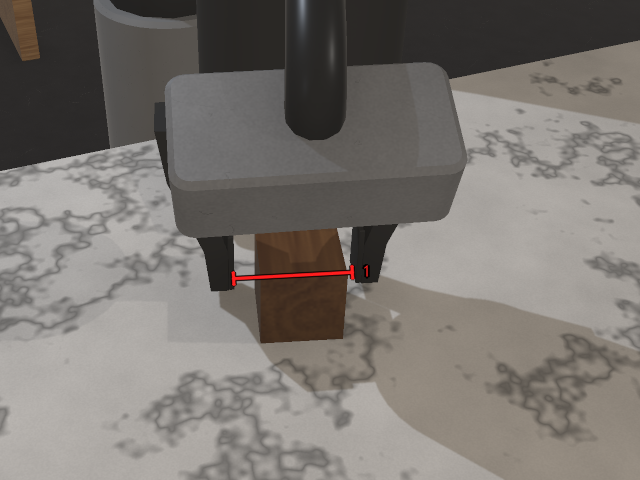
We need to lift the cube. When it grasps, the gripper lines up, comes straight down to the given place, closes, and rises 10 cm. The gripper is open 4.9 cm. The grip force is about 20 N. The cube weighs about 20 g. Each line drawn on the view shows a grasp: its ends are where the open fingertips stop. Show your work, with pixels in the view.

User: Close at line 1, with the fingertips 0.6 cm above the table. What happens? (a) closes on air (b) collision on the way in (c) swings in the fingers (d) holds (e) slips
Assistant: Open fingertips: (233, 278) and (352, 272)
Way in: clear.
The fingers overlap it by 2.6 cm from their tips.
Width at the pads: 3.1 cm
Once gripped, the pads press on it head-on.
Weight: about 20 g
Center of mass: (298, 282), 1.5 cm horizontally from the middle of where it's gripped
The pads can hold that.
Answer: d
